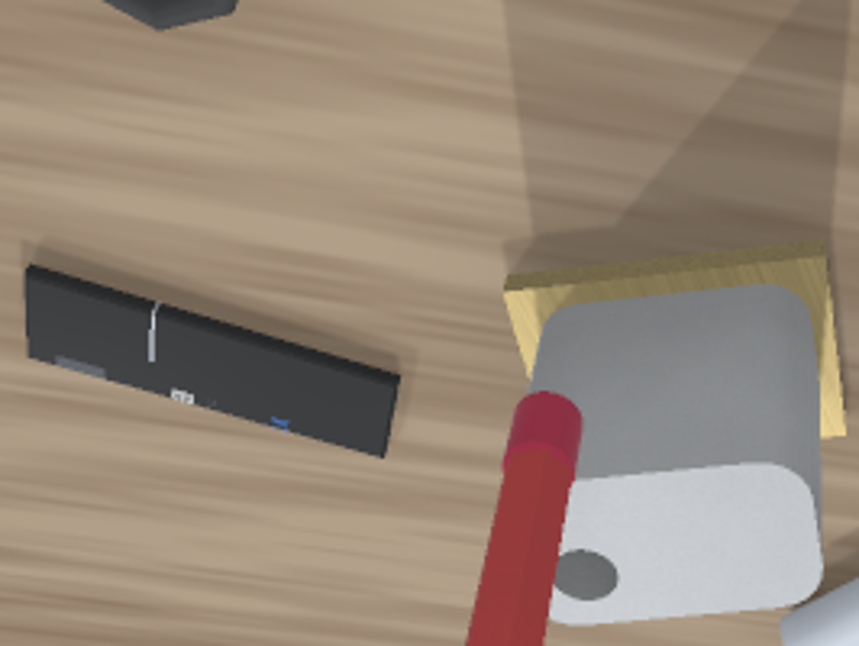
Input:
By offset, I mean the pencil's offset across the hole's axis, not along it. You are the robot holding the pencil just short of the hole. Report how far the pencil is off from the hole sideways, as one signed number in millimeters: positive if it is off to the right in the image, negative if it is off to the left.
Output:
-8.6 mm
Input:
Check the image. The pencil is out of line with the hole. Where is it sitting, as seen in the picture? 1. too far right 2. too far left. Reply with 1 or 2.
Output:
2
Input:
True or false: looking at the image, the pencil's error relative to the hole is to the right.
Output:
False
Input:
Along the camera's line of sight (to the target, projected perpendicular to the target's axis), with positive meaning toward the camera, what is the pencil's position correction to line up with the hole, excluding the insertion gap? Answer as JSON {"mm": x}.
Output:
{"mm": -35.6}
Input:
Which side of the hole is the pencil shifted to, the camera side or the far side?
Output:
The camera side, 35.6 mm.
